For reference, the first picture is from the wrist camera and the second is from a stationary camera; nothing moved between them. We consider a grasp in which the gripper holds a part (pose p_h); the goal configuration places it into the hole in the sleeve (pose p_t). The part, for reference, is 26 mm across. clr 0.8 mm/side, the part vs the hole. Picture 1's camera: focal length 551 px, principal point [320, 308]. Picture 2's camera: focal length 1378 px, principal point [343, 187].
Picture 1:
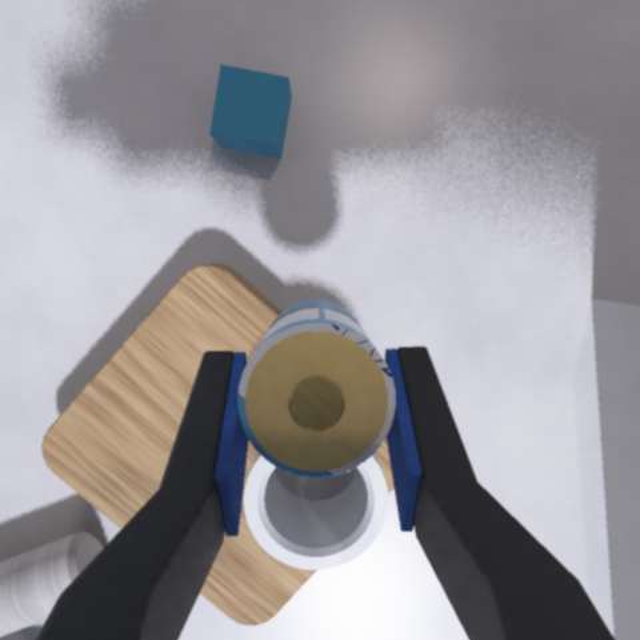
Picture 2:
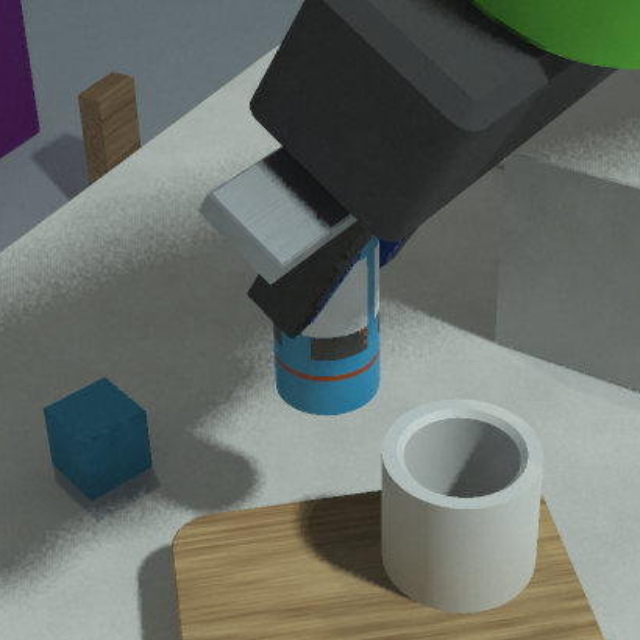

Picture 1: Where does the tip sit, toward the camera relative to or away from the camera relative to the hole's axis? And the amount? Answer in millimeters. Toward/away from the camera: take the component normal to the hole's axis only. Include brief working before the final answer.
Picture 1: tip at [315, 350], hole at [316, 501]
Picture 2: tip at [327, 382], hole at [462, 451]
Let g be the gap along the axis, d the offset away from picture 1's camera, and s the offset to the right in picture 1
s ≈ 0.4 mm
In picture 1 it looks -36.2 mm out along the axis: 0.42 g + 0.91 d = -36.2
In picture 2 it looks 15.1 mm out along the axis: 0.74 g - 0.35 d + 0.57 s = 15.1
Solving: g = 1.1 mm, d = -40.3 mm
Final answer: toward, 40.3 mm
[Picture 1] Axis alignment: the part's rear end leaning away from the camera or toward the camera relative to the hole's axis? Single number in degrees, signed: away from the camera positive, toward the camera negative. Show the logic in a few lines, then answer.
If it were straight, the part would be seen about 10° from end-on
It's seen about 10° from end-on
Its rear end leans 10 - 10 = 0°
Final answer: 0
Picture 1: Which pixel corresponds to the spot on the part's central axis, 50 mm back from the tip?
[316, 402]
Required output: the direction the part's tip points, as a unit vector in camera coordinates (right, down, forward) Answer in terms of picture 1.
[-0.01, -0.09, 1.00]
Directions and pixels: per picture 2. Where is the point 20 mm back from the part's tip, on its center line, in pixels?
[326, 318]
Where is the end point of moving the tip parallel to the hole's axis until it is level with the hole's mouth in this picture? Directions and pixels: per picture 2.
[327, 385]
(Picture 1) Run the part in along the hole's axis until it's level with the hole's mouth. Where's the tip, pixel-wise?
[315, 349]
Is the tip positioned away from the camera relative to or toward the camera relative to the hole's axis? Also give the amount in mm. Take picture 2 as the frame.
away, 23.6 mm
